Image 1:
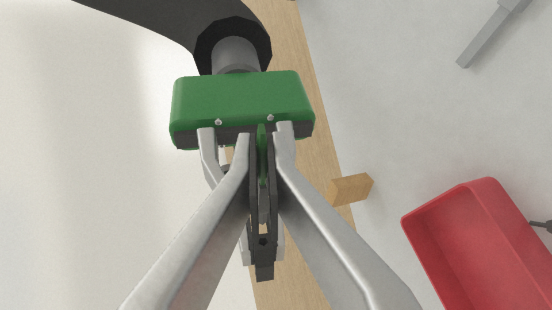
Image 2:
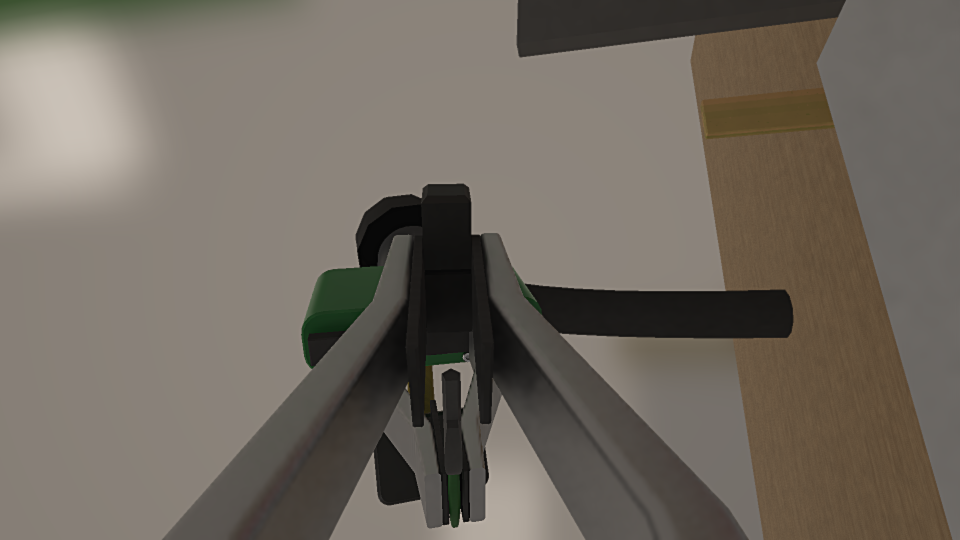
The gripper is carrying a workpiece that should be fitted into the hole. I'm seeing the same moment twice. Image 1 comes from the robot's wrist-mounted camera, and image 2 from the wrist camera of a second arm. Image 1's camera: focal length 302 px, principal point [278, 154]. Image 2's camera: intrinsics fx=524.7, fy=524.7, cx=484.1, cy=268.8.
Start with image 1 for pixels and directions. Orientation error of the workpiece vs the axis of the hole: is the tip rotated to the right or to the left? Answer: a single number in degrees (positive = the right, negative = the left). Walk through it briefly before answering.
Tip at [262, 220]
50 mm back along its center line: [261, 140]
If it were straight, that would be at [259, 127]
The difference has a component of 2.3 px to the right
At about 3.07 px/mm, that's 2.3 / 3.07 = 0.7 mm
Its rear end leans asin(0.7 / 50) = 1° that way, so its tip points to the left
Answer: -1

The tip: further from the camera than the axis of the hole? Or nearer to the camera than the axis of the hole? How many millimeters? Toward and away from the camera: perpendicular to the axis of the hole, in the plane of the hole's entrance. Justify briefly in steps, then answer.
Image 1: tip at [262, 220], hole at [263, 241]
Image 2: tip at [451, 375], hole at [449, 321]
Let g be the gap along the axis, d the offset away from image 1's camera, and s the offset to the right in image 1
s ≈ -0.2 mm
In image 1 it looks 8.8 mm out along the axis: 0.56 g + 0.83 d = 8.8
In image 2 it looks 11.5 mm out along the axis: 0.85 g + 0.52 d - 0.06 s = 11.5
Solving: g = 12.0 mm, d = 2.5 mm
Answer: 2.5 mm further

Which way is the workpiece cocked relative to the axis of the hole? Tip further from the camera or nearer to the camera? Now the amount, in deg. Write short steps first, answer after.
Tip at [262, 220]
50 mm back along its center line: [261, 140]
If it were straight, that would be at [259, 127]
The difference has a component of 12.1 px nearer to the camera
At about 1.79 px/mm, that's 12.1 / 1.79 = 6.8 mm
Its rear end leans asin(6.8 / 50) = 8° that way, so its tip points further from the camera
Answer: 8° further

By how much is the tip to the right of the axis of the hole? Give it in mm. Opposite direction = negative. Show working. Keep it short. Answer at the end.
Tip at [262, 220], hole at [263, 241]
Gap along the axis ≈ 12.0 mm
Pushed straight in, it lands at [262, 237]
Its miss has a component of 0.5 px to the left
Scale that way ≈ 2.16 px/mm
Offset = 0.5 / 2.16 = 0.2 mm
Answer: -0.2
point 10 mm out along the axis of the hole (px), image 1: [262, 228]
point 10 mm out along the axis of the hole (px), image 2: [450, 360]
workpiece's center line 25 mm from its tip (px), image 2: [453, 449]
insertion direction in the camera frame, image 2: [0.01, -0.90, -0.44]
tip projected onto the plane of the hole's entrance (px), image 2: [449, 328]

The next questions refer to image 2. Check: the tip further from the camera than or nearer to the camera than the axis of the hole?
nearer

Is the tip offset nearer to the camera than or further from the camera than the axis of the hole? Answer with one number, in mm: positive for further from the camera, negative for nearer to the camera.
-2.5
